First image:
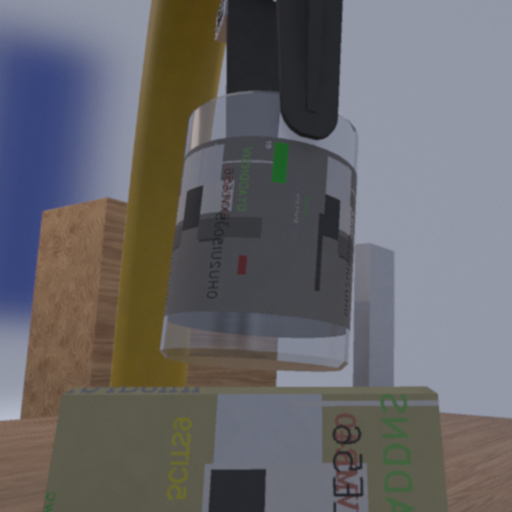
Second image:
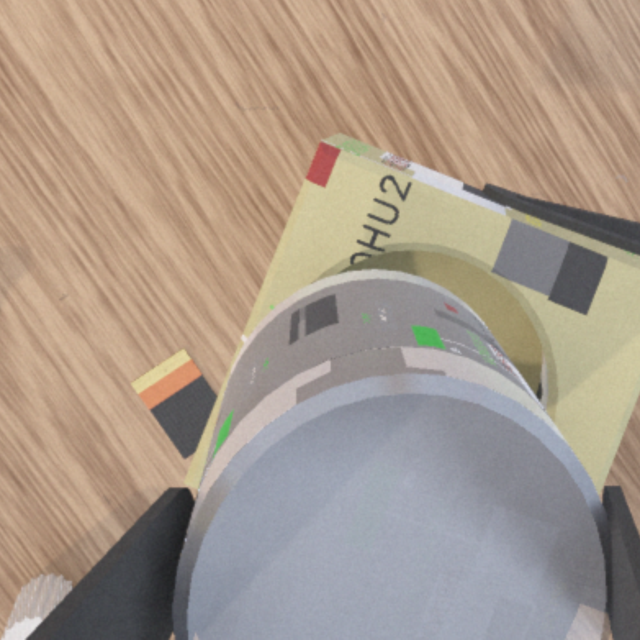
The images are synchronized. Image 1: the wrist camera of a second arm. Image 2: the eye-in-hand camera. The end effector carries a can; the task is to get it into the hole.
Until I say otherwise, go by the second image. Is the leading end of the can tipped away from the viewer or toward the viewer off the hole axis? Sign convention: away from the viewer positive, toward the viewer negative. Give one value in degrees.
3

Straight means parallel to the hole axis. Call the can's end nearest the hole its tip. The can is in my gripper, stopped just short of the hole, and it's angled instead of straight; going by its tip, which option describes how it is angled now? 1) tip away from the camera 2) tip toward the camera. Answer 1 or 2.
1

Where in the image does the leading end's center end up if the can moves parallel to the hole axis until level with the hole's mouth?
(378, 388)

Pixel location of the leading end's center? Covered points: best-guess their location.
(369, 412)

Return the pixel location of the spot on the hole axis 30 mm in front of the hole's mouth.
(399, 436)

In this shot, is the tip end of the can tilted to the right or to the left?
It's tilted to the left.

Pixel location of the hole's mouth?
(411, 389)

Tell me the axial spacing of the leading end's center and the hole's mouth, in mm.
16.5 mm

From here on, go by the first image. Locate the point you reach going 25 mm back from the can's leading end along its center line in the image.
(261, 285)

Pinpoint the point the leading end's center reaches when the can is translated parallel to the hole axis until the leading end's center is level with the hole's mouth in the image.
(252, 419)

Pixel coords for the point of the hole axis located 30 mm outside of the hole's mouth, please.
(263, 316)

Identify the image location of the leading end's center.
(254, 364)

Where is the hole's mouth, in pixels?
(259, 416)

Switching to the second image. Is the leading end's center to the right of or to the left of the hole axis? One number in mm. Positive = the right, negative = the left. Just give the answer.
-7.0
